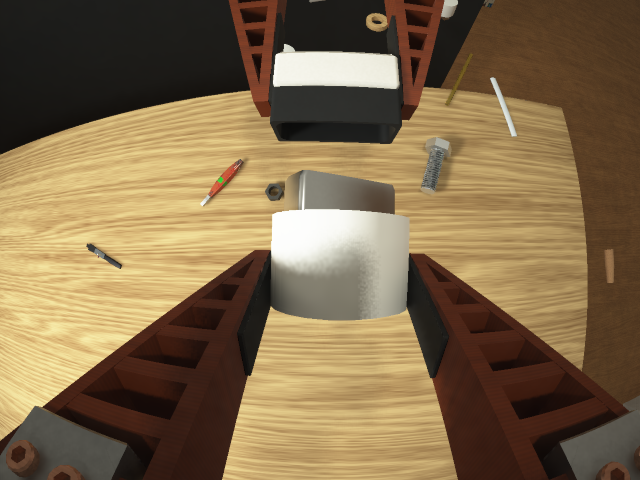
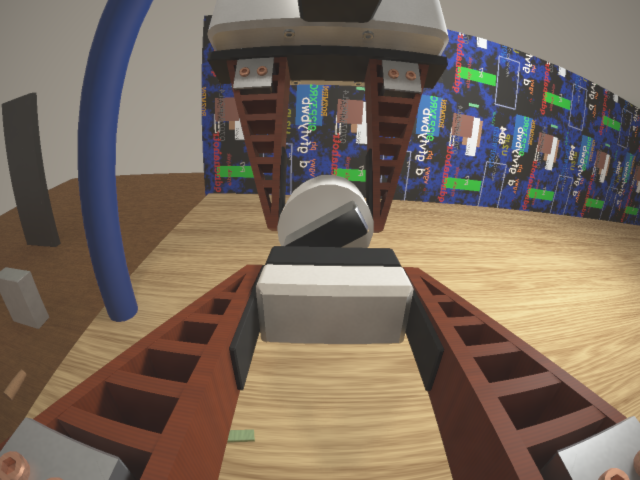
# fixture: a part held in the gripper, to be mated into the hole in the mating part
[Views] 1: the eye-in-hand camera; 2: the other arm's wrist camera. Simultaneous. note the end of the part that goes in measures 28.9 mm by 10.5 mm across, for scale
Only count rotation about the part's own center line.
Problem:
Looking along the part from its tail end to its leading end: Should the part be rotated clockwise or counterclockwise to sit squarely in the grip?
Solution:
Counterclockwise
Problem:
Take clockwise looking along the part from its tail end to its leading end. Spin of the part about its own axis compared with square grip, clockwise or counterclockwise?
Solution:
Clockwise
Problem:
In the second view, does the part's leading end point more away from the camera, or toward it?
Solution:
Toward
